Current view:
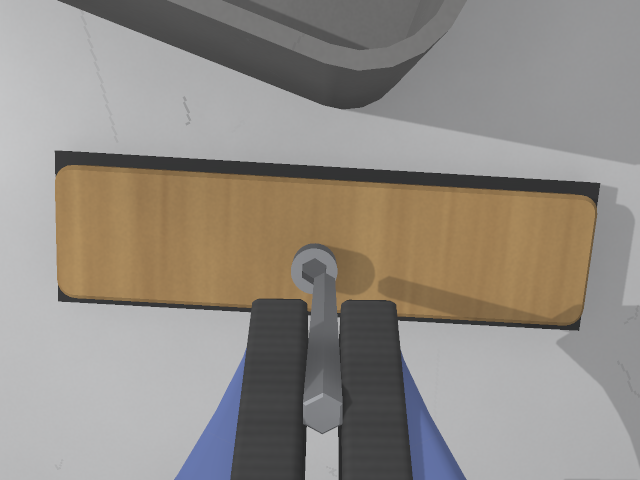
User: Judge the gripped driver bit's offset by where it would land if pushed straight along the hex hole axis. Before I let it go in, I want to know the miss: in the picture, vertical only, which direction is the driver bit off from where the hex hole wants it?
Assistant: Down
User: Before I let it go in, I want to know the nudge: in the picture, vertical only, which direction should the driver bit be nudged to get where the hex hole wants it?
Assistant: Up
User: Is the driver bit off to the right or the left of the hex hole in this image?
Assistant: The right
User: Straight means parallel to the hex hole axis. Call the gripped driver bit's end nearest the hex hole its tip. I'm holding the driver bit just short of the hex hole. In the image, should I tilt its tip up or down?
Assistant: Down
